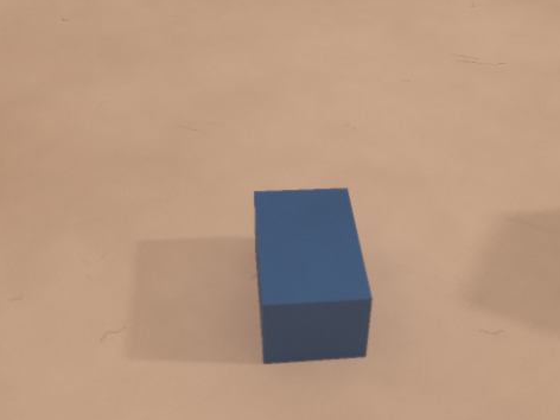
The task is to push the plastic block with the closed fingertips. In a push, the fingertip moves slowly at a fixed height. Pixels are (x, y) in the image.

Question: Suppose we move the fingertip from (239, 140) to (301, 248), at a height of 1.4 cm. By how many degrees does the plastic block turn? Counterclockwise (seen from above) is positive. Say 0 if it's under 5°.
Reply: 0
